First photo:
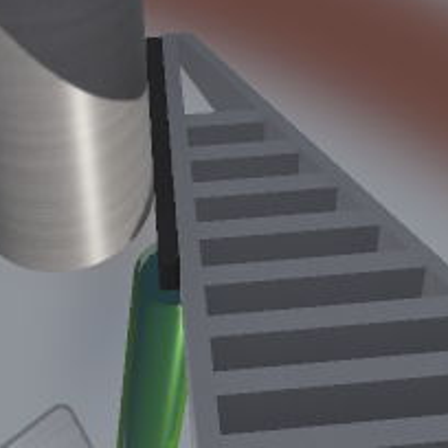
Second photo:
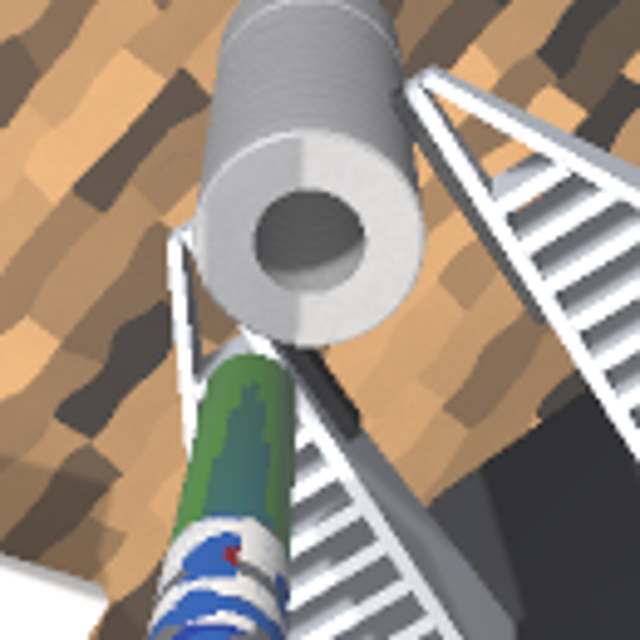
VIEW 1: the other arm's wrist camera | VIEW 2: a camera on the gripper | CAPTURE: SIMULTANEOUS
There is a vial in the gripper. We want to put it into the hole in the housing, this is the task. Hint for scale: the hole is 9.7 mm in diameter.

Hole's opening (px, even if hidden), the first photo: (66, 197)
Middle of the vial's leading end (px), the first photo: (171, 271)
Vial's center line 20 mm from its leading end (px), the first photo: (158, 362)
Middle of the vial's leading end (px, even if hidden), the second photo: (251, 396)
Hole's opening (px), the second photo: (309, 242)
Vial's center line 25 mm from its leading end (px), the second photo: (239, 481)
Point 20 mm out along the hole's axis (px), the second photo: (309, 336)
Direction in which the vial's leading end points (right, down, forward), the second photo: [-0.05, -0.18, 0.98]
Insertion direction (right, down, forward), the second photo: [-0.05, -0.36, 0.93]
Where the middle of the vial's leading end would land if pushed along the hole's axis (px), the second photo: (252, 378)
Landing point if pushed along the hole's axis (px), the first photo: (170, 248)

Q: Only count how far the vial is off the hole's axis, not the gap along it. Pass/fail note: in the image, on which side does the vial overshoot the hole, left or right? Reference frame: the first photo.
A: Right

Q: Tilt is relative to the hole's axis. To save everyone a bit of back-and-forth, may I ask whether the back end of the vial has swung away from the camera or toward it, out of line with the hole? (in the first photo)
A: Away

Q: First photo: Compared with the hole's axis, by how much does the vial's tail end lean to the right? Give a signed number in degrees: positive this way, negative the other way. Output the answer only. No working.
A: -5.3

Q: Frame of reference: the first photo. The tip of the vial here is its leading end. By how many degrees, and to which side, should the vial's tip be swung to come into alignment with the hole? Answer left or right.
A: 5.3 degrees, left

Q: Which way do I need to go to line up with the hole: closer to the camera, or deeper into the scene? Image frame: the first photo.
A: Deeper into the scene.

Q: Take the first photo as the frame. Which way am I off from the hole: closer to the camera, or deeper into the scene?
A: Closer to the camera.

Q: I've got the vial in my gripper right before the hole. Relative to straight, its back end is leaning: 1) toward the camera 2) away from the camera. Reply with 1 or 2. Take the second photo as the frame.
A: 1

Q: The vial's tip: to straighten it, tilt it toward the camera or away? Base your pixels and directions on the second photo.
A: Toward, by 10.9°.
